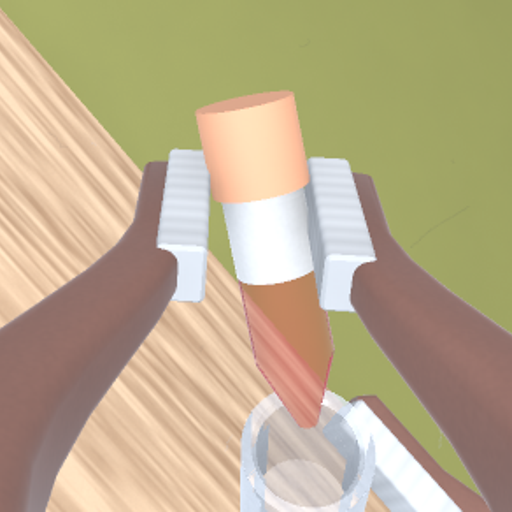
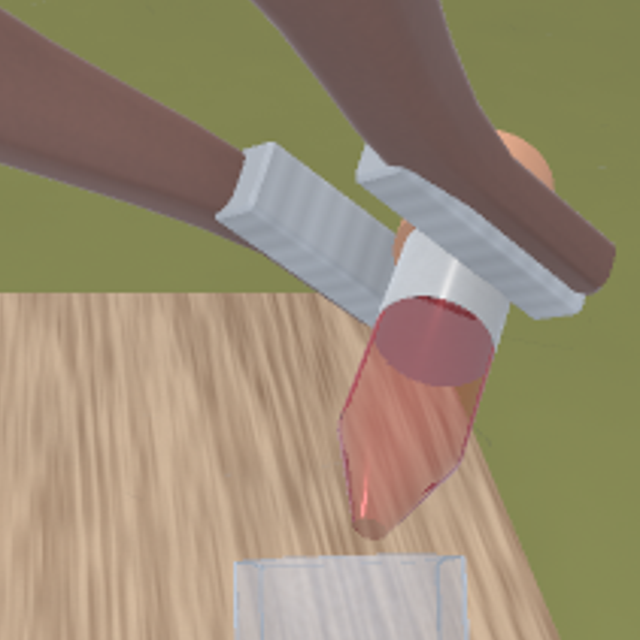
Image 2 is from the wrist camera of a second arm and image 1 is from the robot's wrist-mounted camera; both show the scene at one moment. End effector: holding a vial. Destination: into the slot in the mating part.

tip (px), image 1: (308, 423)
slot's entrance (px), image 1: (307, 448)
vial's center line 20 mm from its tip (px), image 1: (282, 296)
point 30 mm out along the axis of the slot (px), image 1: (321, 343)
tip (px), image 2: (369, 529)
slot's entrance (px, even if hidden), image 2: (348, 560)
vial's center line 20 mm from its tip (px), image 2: (423, 372)
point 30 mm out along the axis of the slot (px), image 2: (339, 223)
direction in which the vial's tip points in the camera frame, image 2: [-0.30, 0.75, -0.59]
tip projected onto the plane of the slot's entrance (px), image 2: (370, 560)
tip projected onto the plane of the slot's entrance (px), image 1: (307, 431)
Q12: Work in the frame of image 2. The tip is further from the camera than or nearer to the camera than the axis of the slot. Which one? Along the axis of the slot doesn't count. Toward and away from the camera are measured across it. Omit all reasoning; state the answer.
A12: further
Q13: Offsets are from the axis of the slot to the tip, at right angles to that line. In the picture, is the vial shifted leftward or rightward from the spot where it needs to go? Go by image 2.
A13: It's shifted rightward.
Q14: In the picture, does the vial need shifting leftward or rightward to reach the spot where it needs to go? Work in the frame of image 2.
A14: It needs shifting leftward.
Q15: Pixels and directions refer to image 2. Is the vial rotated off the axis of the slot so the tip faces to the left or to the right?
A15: left
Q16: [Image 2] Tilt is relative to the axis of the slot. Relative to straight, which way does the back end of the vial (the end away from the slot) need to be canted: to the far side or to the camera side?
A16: Camera side
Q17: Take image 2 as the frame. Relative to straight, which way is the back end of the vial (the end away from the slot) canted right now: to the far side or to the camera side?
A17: Far side
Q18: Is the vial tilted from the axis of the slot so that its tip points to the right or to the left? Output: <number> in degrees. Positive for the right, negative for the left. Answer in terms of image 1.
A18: 17
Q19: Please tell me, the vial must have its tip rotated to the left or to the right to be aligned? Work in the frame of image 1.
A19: To the left.
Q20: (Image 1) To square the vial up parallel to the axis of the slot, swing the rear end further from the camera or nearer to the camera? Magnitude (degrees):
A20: 35 degrees nearer
